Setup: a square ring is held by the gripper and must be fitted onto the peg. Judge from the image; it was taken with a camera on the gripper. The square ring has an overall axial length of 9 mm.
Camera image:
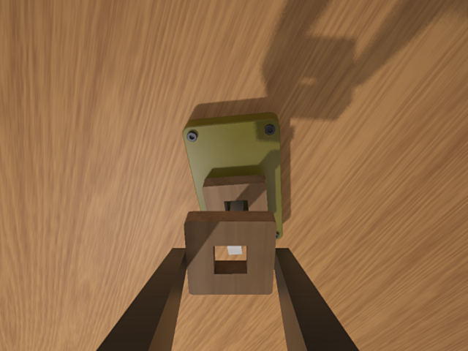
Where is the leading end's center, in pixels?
(230, 247)
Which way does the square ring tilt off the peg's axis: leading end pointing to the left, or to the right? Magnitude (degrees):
Left, 2°
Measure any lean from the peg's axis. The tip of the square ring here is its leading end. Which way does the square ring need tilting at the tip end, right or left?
Right
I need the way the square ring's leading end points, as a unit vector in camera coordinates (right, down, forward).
[0.00, -0.35, 0.94]
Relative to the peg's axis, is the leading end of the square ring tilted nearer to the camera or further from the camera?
Further
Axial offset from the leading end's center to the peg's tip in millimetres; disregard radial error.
10.6 mm
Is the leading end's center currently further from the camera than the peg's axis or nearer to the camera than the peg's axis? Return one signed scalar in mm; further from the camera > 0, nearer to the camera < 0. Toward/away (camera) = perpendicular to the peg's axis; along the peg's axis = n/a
-13.3
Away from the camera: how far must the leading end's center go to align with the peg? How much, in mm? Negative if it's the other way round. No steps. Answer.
13.3
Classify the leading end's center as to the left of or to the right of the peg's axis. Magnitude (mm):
Left, 2.0 mm
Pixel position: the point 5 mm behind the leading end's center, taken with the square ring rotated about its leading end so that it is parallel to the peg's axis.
(230, 256)
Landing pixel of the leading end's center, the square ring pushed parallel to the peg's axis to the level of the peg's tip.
(231, 230)
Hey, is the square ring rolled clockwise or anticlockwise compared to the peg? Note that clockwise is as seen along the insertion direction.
Clockwise
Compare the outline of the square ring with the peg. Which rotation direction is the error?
Clockwise
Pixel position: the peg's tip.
(234, 249)
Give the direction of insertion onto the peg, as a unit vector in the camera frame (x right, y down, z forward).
[0.04, -0.54, 0.84]
